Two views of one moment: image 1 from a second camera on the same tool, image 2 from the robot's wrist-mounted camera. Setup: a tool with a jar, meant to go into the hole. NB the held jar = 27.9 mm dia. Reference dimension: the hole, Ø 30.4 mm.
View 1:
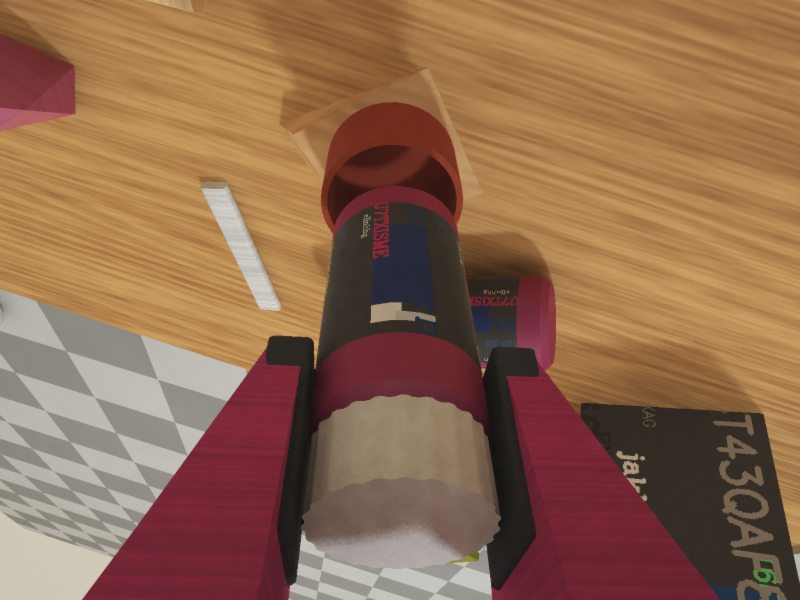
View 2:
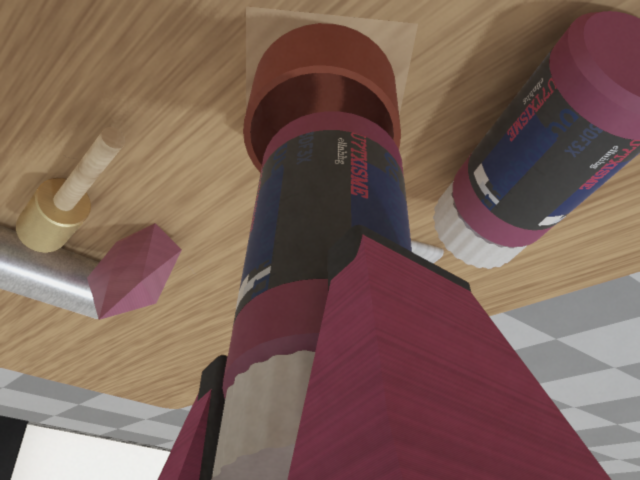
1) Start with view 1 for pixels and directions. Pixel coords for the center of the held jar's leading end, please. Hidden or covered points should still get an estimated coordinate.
(395, 235)
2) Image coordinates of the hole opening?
(392, 205)
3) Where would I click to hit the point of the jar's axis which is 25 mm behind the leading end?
(396, 312)
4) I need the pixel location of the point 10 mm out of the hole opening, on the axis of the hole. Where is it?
(392, 229)
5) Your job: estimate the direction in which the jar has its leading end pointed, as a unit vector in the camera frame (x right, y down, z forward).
[-0.01, -0.67, 0.74]
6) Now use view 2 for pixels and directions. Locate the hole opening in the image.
(321, 138)
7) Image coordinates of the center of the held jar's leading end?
(332, 166)
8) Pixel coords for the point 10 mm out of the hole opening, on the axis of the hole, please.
(320, 166)
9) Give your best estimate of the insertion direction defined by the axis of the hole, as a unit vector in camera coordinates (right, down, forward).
[0.04, -0.68, 0.73]
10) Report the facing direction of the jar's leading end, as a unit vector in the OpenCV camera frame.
[0.04, -0.68, 0.73]
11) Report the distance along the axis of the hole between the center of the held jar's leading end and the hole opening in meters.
0.0090 m
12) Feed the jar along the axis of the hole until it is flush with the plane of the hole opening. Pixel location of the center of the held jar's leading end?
(333, 141)
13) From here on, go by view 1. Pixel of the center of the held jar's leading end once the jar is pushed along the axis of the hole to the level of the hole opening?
(395, 213)
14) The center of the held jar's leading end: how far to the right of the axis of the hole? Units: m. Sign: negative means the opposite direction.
0.0007
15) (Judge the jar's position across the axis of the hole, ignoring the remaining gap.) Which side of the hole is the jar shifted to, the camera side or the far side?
The far side, 2.5 mm.
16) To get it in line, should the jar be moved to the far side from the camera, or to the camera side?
To the camera side, 2.5 mm.
